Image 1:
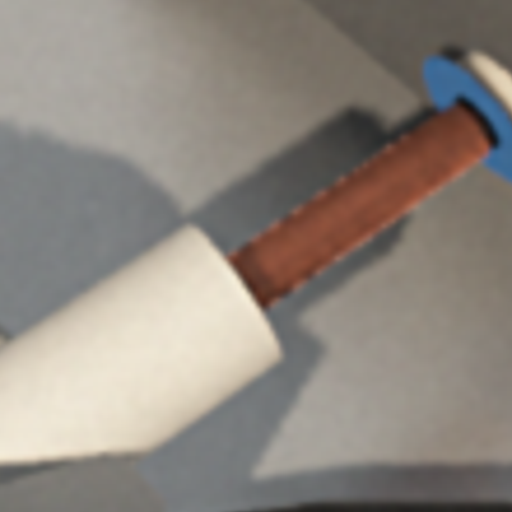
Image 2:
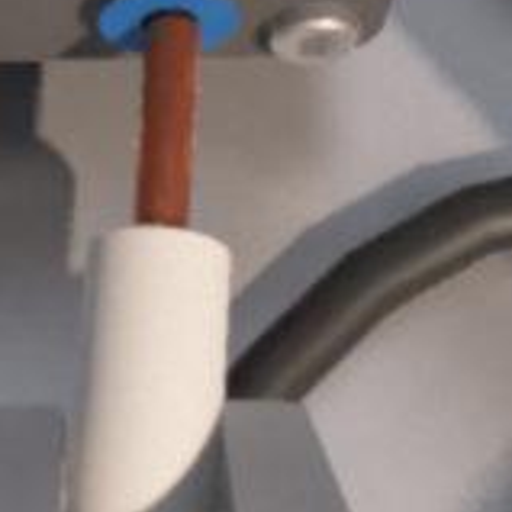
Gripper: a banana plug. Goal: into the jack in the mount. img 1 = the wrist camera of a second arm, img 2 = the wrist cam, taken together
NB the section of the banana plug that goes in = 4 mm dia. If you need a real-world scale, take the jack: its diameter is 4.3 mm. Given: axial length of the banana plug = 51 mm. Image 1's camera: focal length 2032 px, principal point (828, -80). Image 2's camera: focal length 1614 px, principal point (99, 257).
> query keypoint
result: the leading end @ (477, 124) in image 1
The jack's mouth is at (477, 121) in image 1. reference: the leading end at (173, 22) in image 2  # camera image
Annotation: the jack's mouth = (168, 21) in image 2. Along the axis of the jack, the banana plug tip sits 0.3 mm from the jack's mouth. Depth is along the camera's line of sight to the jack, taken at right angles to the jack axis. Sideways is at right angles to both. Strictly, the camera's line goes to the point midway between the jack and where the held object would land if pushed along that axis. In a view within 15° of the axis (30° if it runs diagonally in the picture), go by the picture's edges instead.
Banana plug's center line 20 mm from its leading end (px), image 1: (204, 312)
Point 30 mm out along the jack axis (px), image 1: (80, 443)
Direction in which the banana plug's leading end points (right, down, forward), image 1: [0.73, -0.51, 0.45]
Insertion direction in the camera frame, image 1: [0.67, -0.56, 0.49]
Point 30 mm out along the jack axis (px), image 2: (183, 420)
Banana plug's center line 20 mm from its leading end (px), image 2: (156, 280)
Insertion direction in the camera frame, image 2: [-0.02, -0.94, 0.35]
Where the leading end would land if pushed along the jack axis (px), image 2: (173, 19)
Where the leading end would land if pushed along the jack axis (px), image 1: (481, 121)
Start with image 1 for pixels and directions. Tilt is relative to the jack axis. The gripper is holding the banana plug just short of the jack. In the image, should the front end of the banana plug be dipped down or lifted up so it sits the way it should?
up
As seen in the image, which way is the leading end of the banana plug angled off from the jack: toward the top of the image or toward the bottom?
bottom
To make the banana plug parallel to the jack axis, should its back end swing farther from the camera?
No
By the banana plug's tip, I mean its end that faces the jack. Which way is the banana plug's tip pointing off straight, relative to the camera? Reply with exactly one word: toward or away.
toward
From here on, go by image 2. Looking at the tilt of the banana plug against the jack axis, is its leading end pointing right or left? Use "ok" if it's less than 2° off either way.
Right
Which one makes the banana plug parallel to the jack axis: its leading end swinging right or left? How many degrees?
5° left
